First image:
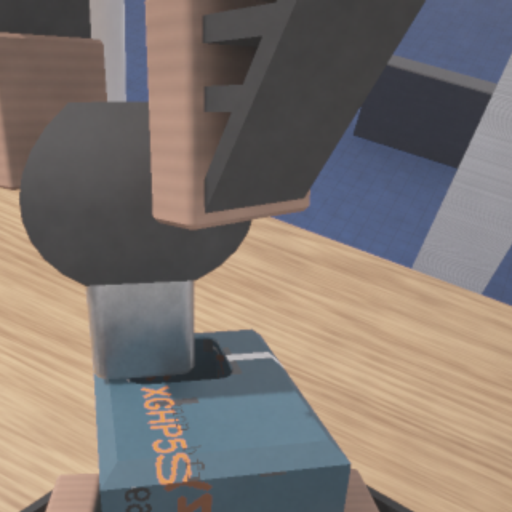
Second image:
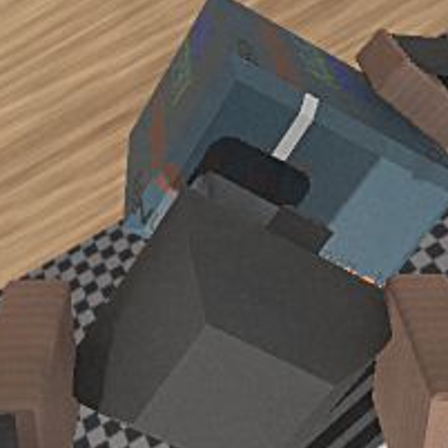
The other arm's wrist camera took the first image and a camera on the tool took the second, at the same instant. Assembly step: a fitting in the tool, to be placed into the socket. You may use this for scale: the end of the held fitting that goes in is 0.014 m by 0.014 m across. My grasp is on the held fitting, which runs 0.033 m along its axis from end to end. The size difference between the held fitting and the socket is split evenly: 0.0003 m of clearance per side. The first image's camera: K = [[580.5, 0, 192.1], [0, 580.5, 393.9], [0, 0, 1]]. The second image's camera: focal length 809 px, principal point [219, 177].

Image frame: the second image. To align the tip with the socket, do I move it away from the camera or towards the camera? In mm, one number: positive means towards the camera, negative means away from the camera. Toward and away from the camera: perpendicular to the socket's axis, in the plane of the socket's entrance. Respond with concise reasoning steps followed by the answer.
The second image: tip at [221, 230], socket at [240, 199]
The first image: tip at [142, 358], socket at [175, 358]
Let g be the gap along the axis, d the offset away from the second image's camera, and s the offset to the right in the second image
s ≈ -3.1 mm
In the second image it looks 3.5 mm out along the axis: 0.49 g + 0.87 d + 0.03 s = 3.5
In the first image it looks 0.1 mm out along the axis: 0.9 g - 0.31 d - 0.29 s = 0.1
Solving: g = 0.4 mm, d = 3.9 mm
Answer: 3.9

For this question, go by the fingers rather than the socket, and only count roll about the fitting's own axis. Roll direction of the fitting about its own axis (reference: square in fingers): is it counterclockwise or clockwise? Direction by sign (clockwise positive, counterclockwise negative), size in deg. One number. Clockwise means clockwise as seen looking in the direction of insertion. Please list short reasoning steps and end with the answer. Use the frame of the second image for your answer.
Across its tip, its midline runs from [178, 207] to [263, 252]
Square in the fingers, that would run from [171, 230] to [271, 229]
So it's rolled about 31° clockwise
Answer: 31
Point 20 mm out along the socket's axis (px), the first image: [173, 219]
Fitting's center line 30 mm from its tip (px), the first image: [130, 131]
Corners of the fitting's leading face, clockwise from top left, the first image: [96, 344], [181, 339], [194, 373], [96, 380]
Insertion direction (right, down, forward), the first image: [0.00, 0.88, 0.48]
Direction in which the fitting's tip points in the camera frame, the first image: [0.01, 0.90, 0.45]
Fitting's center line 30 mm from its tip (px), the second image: [231, 382]
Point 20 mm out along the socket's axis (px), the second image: [257, 289]
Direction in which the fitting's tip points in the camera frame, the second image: [-0.03, -0.44, 0.90]
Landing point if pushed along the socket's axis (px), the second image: [221, 228]
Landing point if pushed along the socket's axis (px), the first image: [142, 360]
